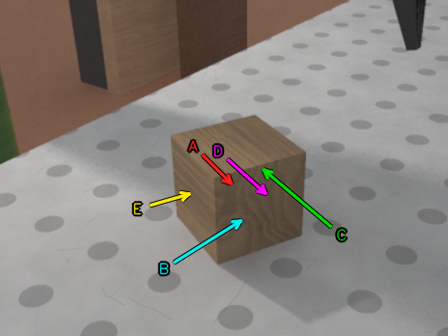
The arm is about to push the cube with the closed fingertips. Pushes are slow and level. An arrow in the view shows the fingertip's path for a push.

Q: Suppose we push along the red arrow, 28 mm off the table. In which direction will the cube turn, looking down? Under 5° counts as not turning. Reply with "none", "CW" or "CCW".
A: none
